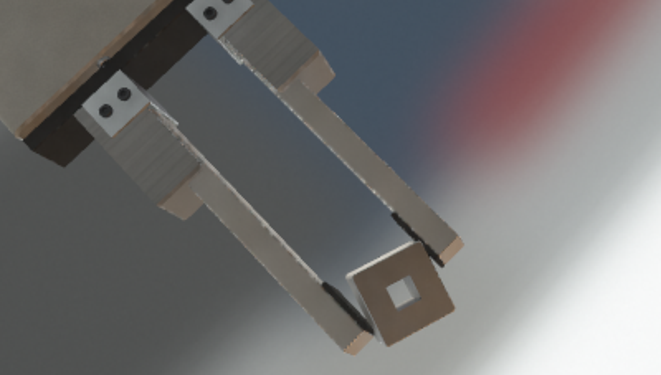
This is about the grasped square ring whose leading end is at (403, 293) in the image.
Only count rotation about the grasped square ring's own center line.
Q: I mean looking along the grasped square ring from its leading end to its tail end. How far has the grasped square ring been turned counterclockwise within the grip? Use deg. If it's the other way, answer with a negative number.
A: -18

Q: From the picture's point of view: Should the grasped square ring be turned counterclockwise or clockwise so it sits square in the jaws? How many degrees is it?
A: 18° counterclockwise

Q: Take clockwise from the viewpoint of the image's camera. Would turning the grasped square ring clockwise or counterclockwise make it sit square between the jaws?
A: counterclockwise

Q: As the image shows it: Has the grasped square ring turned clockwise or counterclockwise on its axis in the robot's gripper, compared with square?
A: clockwise
